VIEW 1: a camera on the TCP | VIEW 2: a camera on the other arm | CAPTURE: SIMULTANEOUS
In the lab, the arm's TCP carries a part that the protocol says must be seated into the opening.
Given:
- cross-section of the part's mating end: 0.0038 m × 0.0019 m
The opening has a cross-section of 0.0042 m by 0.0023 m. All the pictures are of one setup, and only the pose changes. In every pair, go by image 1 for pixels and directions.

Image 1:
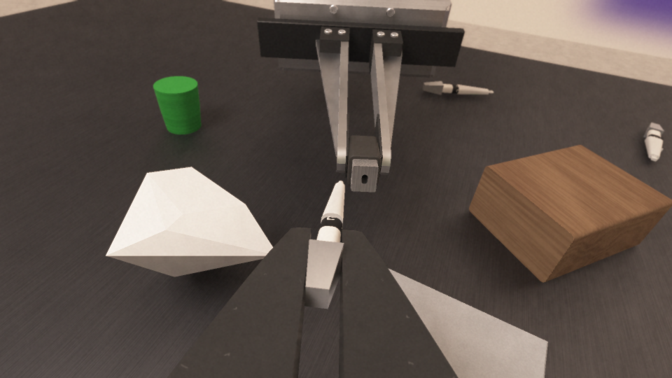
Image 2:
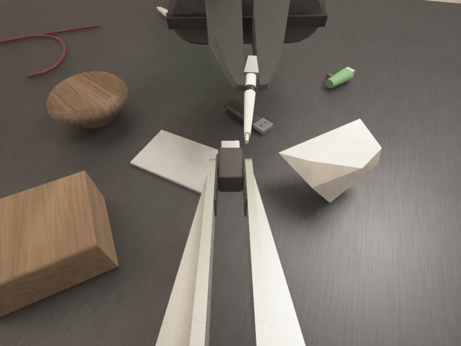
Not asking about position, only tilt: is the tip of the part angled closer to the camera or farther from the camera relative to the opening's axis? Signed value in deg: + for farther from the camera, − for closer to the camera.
9

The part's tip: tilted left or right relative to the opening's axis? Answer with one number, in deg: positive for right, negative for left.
4

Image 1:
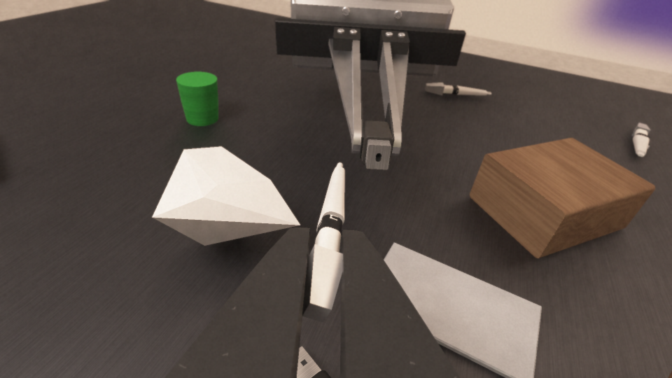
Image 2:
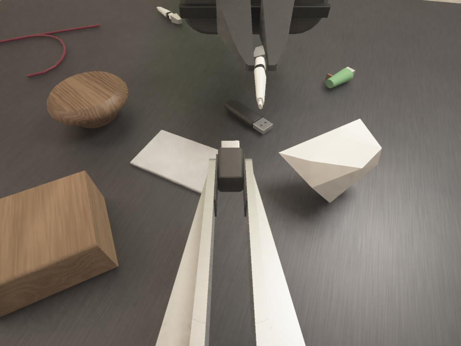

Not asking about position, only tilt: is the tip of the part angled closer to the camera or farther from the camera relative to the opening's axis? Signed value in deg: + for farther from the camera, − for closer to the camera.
-3

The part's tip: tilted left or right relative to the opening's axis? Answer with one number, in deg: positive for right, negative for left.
5

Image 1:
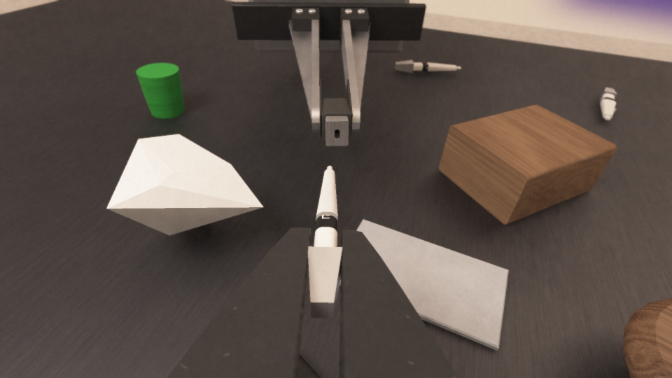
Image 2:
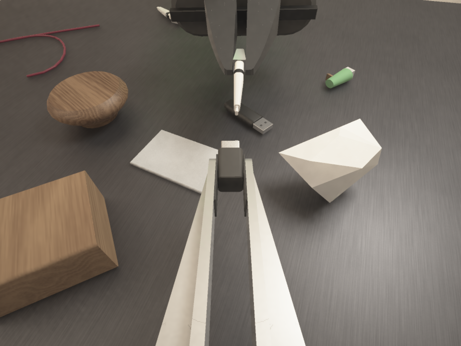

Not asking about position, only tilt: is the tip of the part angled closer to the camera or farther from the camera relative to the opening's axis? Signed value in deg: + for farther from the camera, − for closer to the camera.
0

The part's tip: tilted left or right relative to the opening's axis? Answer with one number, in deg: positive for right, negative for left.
4
